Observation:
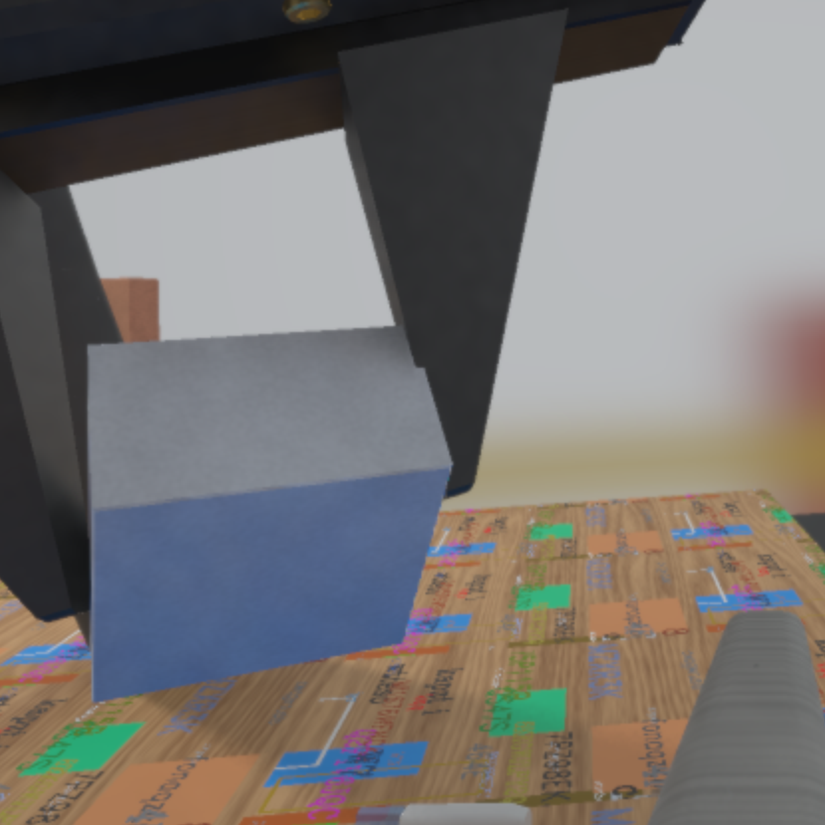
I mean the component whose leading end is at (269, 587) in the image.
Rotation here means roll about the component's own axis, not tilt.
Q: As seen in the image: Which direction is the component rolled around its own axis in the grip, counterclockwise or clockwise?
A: Clockwise
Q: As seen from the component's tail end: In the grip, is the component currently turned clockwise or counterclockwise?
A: Counterclockwise
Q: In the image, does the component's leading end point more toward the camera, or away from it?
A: Toward
